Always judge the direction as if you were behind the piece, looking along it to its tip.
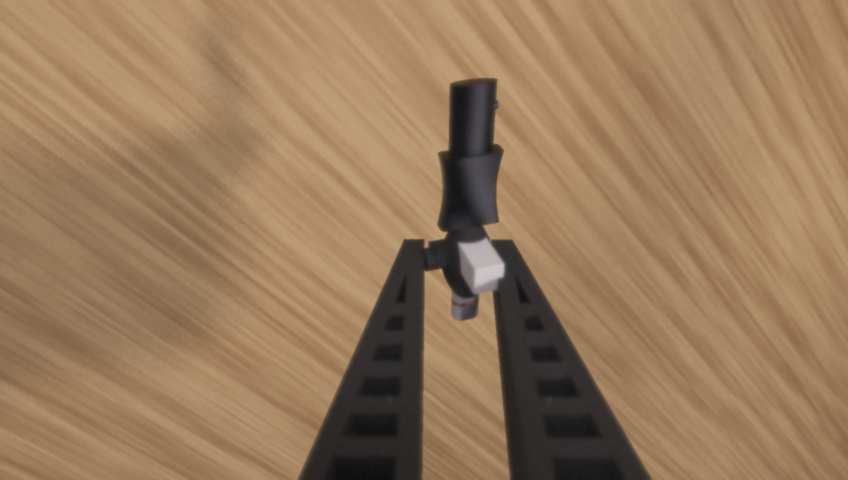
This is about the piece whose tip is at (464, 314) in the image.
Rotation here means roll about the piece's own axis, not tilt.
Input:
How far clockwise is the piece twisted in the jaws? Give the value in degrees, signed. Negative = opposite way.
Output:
-18
